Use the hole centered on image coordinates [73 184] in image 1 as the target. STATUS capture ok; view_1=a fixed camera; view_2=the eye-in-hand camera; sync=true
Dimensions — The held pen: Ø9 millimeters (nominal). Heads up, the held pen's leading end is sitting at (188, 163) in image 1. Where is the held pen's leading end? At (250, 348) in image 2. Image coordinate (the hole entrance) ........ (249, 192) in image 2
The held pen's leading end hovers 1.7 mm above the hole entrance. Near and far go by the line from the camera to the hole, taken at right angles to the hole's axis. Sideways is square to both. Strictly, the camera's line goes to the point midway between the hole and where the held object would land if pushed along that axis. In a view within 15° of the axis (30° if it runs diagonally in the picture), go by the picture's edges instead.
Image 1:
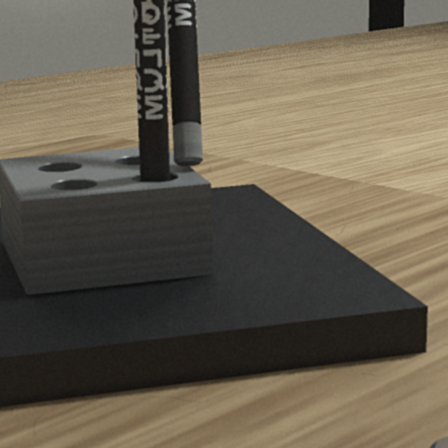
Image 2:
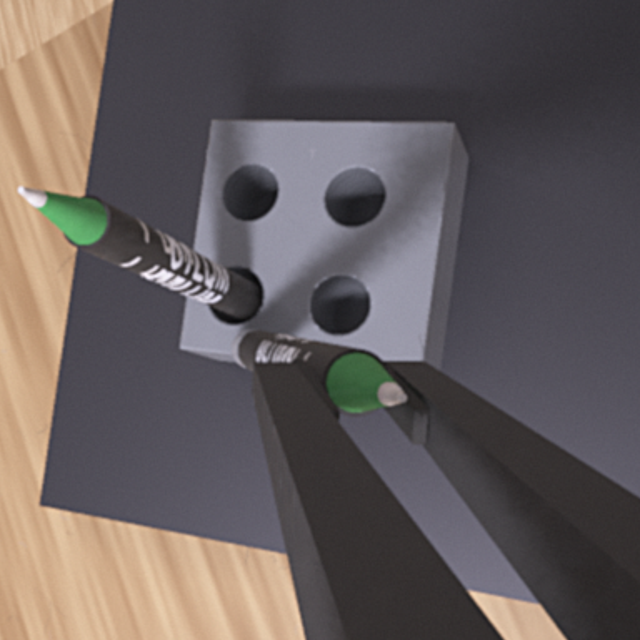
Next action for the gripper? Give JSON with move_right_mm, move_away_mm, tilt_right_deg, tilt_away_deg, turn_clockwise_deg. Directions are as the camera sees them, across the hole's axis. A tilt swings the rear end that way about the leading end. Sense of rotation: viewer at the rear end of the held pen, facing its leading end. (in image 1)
{"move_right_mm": -34.6, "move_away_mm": -13.6, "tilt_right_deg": 0, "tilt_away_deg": -27, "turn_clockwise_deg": 0}
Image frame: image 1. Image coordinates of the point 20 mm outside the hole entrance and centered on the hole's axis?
(69, 117)
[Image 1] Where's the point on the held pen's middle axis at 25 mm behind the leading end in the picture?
(184, 84)
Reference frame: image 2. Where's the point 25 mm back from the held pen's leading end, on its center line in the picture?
(266, 353)
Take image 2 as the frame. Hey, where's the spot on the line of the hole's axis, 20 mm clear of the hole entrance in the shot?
(221, 169)
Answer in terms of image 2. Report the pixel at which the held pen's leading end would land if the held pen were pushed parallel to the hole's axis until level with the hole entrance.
(252, 349)
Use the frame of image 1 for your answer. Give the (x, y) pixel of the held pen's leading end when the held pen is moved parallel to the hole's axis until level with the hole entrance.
(188, 169)
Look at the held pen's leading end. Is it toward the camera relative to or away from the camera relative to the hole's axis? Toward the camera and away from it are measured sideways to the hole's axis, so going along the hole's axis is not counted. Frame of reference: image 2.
Toward
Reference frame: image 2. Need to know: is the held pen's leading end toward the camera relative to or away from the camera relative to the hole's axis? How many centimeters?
2.1 cm toward
